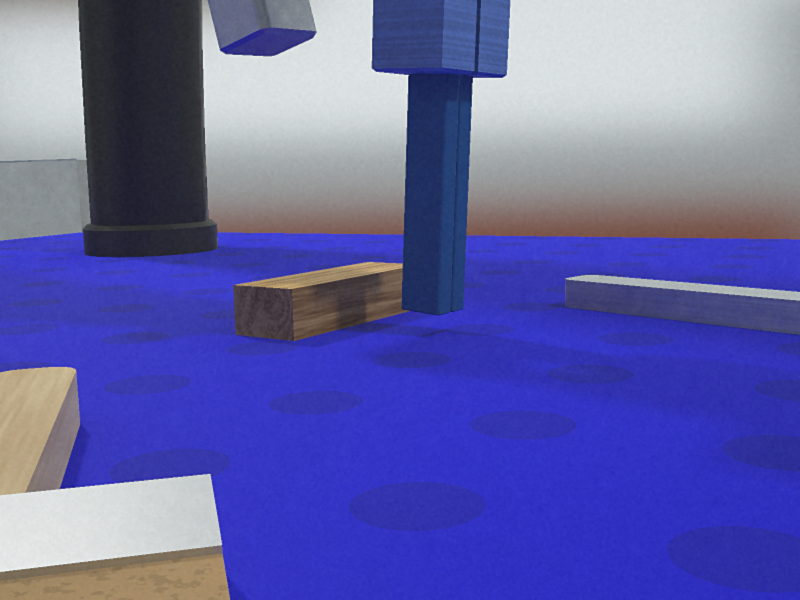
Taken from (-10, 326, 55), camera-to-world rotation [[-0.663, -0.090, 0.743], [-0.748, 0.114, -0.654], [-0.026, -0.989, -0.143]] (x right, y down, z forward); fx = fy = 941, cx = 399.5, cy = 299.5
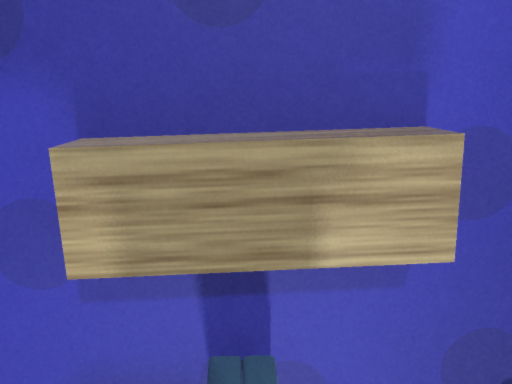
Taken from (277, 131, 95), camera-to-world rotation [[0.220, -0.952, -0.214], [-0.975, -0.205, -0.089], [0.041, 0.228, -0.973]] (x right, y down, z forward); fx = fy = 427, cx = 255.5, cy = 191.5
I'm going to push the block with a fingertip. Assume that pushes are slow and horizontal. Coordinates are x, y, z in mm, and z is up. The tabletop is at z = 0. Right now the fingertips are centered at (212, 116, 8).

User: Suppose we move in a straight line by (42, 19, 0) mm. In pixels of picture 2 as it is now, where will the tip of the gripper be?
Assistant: (196, 195)

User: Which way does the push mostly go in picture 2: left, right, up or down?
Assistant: up

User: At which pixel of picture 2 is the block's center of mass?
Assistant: (259, 197)

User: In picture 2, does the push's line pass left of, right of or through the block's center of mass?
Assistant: Left of it

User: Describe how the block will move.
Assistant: It slides, and turns clockwise by about 25° (seen from above).
